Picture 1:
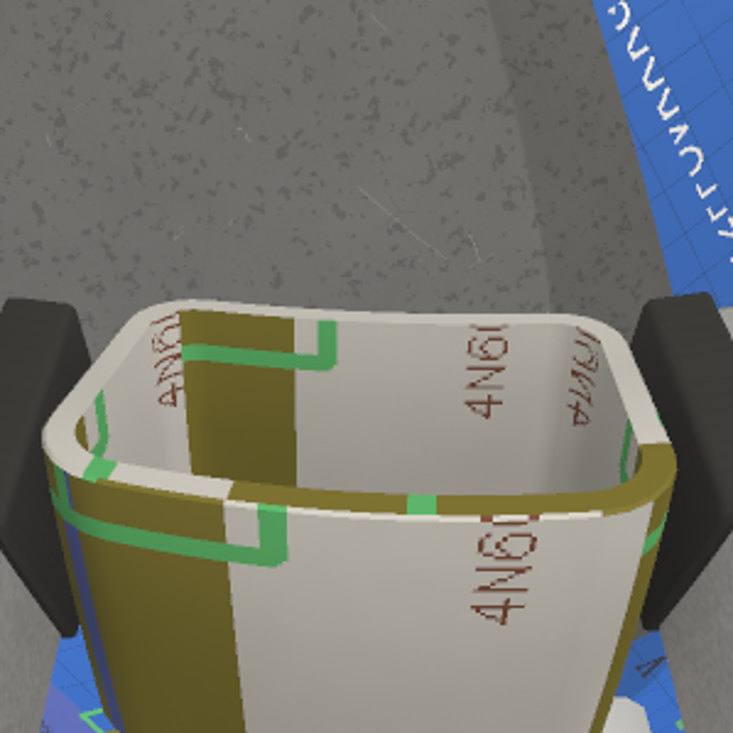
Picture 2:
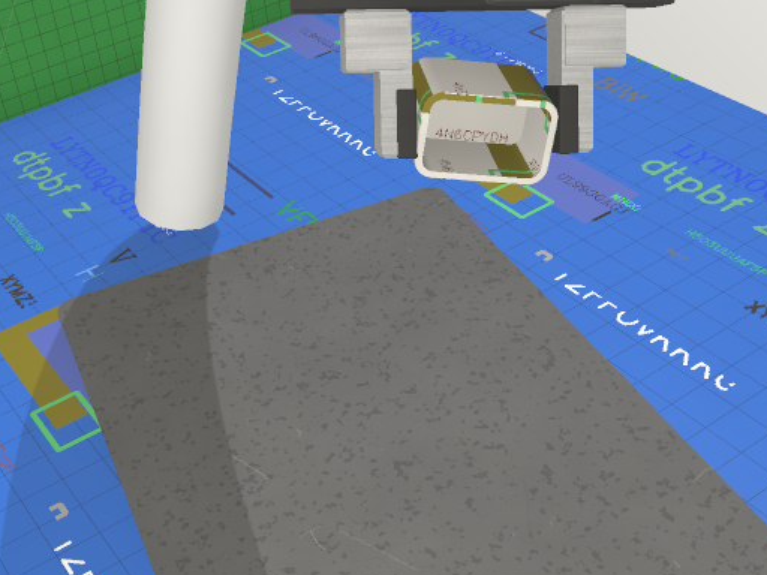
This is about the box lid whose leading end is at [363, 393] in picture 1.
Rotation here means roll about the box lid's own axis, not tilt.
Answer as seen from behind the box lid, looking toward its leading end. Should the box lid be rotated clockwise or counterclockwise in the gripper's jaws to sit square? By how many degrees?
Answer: clockwise, 6 deg
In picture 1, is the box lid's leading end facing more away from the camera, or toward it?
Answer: toward
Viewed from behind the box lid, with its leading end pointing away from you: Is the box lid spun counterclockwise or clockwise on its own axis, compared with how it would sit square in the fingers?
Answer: counterclockwise
